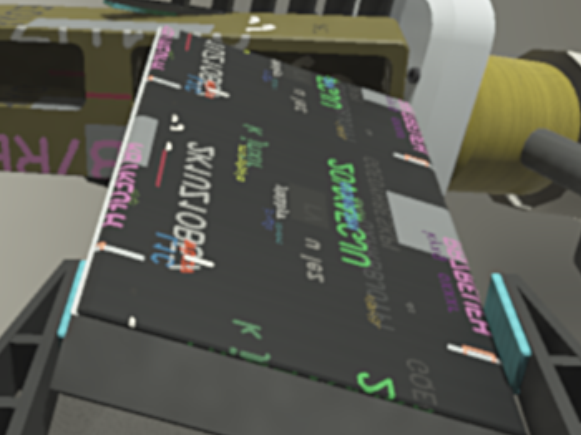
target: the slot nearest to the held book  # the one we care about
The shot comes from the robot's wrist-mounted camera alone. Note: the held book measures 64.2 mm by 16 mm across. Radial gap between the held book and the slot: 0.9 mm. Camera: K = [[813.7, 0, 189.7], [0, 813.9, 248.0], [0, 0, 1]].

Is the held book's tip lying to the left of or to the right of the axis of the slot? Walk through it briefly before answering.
Tip at (278, 94), slot at (257, 85)
Gap along the axis ≈ 10.0 mm
Pushed straight in, it lands at (280, 84)
Its miss has a component of 22.7 px to the right
Scale that way ≈ 3.96 px/mm
Offset = 22.7 / 3.96 = 5.7 mm
Answer: right
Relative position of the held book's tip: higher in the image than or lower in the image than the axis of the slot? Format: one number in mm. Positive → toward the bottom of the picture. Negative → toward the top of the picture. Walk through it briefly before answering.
Tip at (278, 94), slot at (257, 85)
Gap along the axis ≈ 10.0 mm
Pushed straight in, it lands at (280, 84)
Its miss has a component of 2.3 px toward the top of the picture
Scale that way ≈ 3.9 px/mm
Offset = 2.3 / 3.9 = 0.6 mm
Answer: -0.6
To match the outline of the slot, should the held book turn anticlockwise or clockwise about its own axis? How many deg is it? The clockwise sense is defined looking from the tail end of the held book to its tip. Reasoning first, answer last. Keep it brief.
Across its tip, its midline runs from (151, 54) to (401, 133)
Matched to the slot, that would run from (147, 91) to (413, 97)
So it's rolled about 17° clockwise
Answer: anticlockwise, 17°
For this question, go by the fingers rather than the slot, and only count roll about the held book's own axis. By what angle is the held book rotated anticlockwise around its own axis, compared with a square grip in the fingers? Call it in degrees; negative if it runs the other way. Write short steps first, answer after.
Across its tip, its midline runs from (151, 54) to (401, 133)
Square in the fingers, that would run from (147, 92) to (413, 97)
So it's rolled about 18° clockwise
Answer: -18
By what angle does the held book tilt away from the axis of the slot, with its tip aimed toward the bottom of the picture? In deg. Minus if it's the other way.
-9
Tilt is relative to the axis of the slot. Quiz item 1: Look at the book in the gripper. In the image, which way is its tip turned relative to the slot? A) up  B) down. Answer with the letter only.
A
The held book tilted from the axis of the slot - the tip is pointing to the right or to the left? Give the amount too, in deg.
left, 4°
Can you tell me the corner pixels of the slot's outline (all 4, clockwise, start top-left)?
(129, 44), (394, 55), (386, 126), (131, 112)
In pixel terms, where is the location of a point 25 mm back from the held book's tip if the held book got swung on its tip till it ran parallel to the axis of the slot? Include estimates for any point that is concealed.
(273, 125)
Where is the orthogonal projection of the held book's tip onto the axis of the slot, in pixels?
(255, 96)
